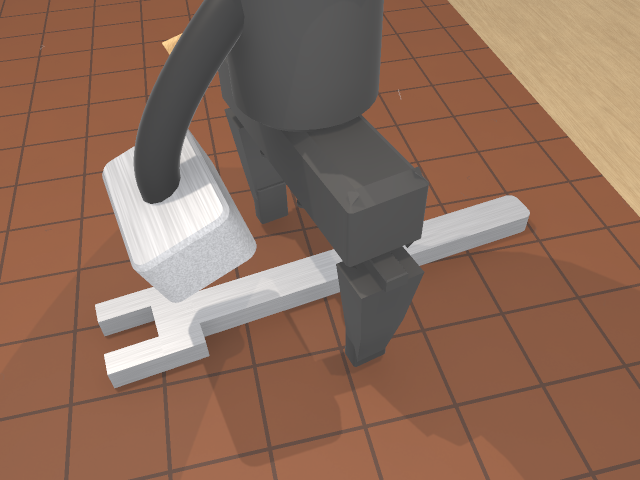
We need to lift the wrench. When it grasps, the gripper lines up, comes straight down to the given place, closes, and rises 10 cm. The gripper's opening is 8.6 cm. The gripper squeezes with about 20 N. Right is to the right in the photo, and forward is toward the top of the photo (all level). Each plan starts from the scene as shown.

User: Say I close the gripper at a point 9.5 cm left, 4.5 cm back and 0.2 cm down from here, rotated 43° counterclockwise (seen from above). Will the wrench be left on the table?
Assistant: Yes

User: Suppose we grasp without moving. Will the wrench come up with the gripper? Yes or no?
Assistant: Yes

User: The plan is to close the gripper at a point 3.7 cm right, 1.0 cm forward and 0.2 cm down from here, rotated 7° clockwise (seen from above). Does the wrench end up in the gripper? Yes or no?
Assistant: Yes

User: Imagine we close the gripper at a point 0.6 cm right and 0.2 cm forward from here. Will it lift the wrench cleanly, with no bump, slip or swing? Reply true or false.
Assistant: true

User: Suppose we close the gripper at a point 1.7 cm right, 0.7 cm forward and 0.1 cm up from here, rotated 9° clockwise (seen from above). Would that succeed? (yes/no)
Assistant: yes

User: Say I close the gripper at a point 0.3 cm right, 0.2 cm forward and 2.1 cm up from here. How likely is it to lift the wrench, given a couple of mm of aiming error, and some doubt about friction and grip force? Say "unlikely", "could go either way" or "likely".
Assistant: unlikely

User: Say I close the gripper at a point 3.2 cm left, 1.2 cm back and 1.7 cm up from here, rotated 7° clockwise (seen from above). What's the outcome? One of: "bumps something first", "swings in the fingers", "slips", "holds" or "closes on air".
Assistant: closes on air

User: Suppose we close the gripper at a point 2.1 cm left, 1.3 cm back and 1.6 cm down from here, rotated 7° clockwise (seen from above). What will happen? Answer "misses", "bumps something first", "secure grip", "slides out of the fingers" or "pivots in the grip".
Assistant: bumps something first

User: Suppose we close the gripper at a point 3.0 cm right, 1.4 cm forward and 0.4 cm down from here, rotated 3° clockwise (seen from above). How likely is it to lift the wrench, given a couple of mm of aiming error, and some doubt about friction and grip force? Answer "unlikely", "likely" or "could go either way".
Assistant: likely
